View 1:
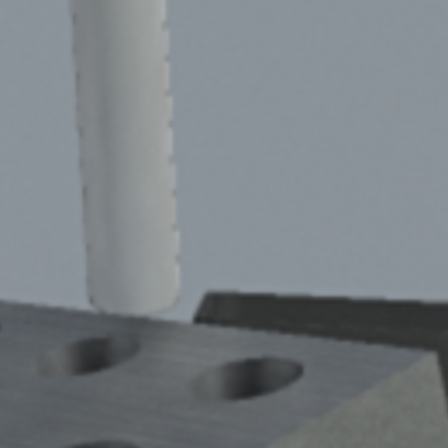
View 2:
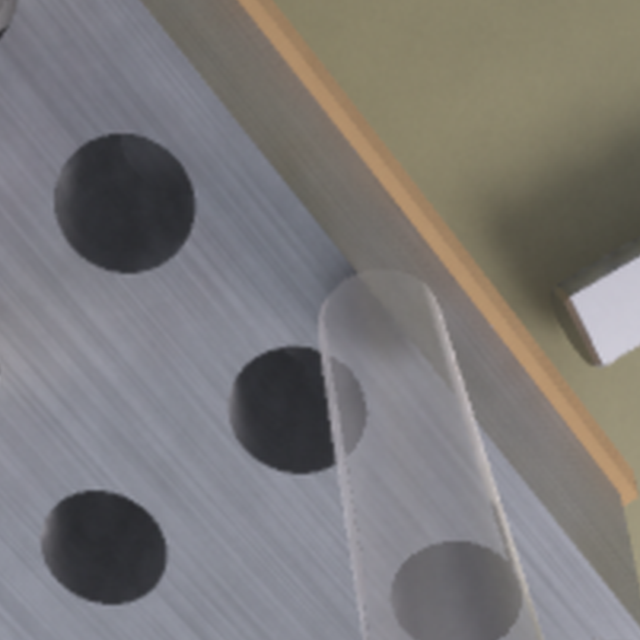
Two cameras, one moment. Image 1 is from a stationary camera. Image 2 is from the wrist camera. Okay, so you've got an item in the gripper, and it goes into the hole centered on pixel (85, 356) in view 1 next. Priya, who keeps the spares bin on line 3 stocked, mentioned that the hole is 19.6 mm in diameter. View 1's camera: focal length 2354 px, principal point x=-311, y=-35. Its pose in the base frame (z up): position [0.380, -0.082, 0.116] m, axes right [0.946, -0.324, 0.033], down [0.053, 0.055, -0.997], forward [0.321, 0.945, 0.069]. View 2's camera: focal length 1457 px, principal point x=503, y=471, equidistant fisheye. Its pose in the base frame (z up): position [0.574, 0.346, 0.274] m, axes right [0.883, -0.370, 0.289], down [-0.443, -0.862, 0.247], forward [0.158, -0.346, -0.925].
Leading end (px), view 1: x=134, y=301
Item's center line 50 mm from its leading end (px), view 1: x=119, y=38
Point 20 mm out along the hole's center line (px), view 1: x=60, y=249
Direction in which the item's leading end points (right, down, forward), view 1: [0.09, 0.97, 0.22]
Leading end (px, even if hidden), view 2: x=378, y=322
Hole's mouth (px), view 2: x=297, y=411
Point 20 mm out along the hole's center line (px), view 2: x=281, y=475
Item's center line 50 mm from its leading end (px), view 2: x=427, y=534
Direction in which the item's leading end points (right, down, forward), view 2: [-0.17, -0.53, 0.83]
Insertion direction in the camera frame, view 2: [-0.02, -0.44, 0.90]
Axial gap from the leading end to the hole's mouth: 3.3 mm
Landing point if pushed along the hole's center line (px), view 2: x=380, y=313
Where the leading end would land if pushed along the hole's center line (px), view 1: x=138, y=319

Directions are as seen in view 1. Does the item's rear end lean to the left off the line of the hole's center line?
No

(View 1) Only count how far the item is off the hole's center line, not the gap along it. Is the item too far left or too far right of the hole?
right

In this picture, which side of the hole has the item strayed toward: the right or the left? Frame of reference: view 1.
It has strayed toward the right.

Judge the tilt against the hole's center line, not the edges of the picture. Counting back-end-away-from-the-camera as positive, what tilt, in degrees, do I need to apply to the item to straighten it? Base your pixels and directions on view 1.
5 degrees

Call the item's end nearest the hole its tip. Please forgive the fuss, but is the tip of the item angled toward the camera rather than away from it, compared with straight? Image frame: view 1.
No

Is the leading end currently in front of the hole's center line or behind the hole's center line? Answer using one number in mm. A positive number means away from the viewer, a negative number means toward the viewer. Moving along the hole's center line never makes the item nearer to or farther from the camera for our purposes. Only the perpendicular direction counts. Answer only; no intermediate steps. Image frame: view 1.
+15.4

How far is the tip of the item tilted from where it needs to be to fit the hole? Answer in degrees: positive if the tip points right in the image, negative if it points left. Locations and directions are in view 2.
-10°

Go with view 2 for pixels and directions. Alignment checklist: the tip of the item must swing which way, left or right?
right

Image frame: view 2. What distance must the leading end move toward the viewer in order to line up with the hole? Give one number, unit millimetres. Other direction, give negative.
-16.8
